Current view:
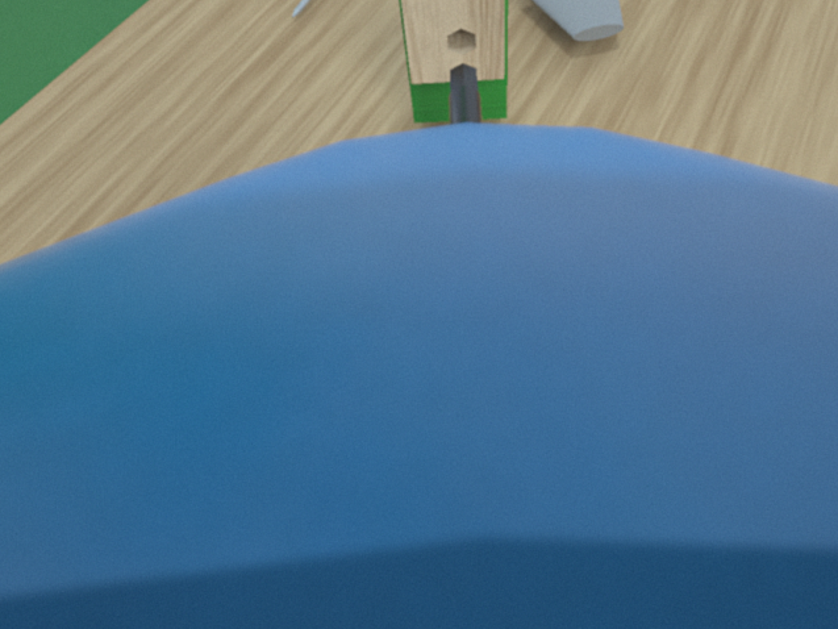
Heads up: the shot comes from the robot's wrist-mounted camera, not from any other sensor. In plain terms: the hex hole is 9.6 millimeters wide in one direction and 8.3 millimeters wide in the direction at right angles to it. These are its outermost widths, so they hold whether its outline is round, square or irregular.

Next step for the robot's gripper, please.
It's lined up and straight, so push it straight in.

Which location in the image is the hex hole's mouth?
(461, 42)

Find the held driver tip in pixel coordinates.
(463, 74)

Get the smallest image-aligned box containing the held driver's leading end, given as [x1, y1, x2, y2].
[451, 63, 475, 83]

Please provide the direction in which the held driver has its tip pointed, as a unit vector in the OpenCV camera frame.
[-0.03, -0.80, 0.60]

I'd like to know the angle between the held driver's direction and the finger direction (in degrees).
41°

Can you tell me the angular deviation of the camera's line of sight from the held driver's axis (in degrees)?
39°

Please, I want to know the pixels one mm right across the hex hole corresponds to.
3.4

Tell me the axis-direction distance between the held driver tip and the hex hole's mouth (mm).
14.3 mm

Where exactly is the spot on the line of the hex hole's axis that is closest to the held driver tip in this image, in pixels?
(463, 74)

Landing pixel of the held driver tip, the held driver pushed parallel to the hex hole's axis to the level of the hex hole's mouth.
(461, 42)
